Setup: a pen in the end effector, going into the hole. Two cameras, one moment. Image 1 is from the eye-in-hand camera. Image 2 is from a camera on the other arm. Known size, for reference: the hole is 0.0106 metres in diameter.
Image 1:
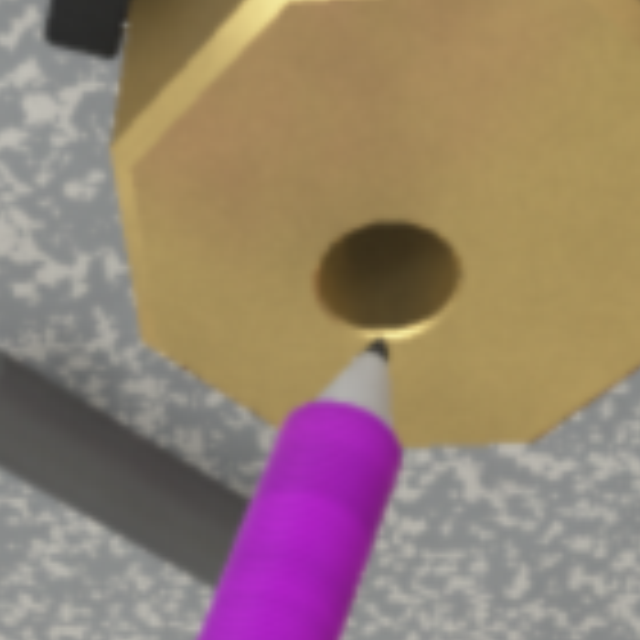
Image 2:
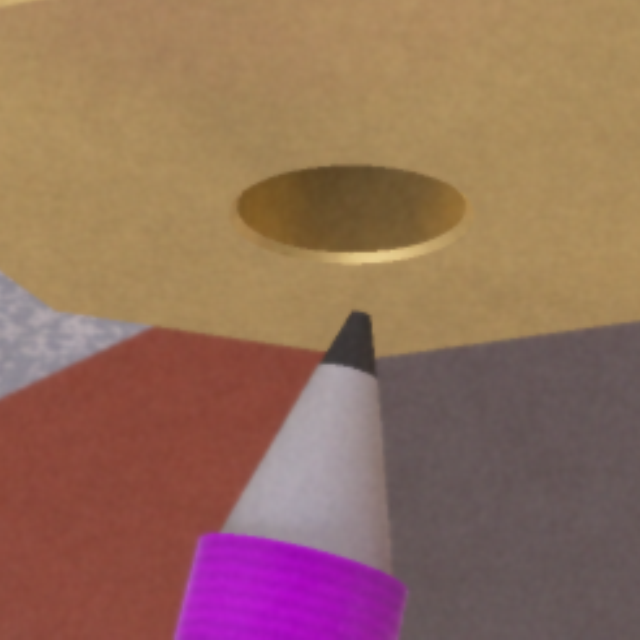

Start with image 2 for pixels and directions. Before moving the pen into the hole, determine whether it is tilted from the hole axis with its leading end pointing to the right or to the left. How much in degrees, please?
right, 13°
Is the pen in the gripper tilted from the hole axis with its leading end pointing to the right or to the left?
right
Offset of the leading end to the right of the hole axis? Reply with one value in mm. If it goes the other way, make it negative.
0.4
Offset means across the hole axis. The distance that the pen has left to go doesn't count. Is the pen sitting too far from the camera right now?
Yes
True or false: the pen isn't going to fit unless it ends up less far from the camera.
True
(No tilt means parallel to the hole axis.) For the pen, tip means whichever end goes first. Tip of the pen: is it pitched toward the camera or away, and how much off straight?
Toward, 5°
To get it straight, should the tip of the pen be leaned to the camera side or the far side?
Lean it 5° to the far side.
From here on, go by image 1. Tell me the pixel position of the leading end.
(380, 340)
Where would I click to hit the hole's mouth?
(387, 281)
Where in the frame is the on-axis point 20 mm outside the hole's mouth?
(382, 477)
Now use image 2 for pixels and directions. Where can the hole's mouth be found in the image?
(351, 216)
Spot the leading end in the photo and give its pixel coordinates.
(361, 314)
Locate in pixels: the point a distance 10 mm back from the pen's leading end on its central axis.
(310, 535)
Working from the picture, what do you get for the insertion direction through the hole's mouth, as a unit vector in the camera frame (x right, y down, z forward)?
[0.00, -0.81, 0.58]
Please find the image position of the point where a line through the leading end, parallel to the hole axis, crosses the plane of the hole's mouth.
(361, 236)
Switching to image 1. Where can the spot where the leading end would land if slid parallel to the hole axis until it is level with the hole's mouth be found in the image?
(381, 306)
